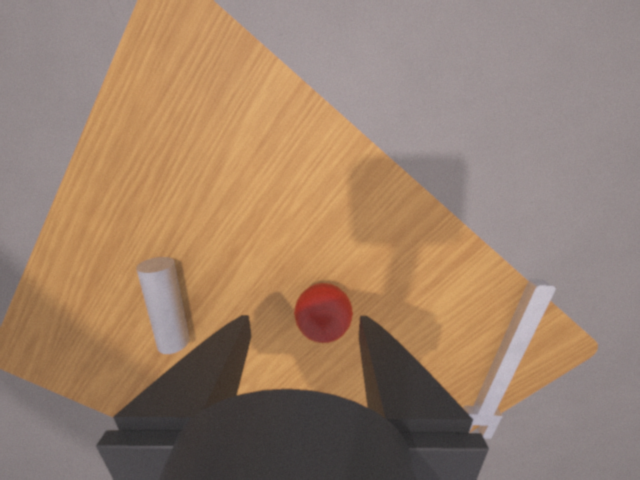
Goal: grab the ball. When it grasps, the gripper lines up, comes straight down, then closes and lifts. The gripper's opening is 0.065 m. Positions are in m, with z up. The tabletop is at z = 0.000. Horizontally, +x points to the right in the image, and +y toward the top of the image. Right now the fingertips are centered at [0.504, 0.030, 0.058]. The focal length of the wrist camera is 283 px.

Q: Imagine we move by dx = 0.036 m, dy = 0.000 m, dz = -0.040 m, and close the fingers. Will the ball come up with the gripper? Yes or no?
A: No

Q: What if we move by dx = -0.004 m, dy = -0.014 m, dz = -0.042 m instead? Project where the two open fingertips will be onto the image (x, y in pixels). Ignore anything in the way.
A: [260, 301] and [346, 301]

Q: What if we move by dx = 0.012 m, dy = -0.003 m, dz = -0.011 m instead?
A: [273, 317] and [375, 317]

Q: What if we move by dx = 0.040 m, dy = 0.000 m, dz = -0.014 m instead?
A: [317, 310] and [418, 310]
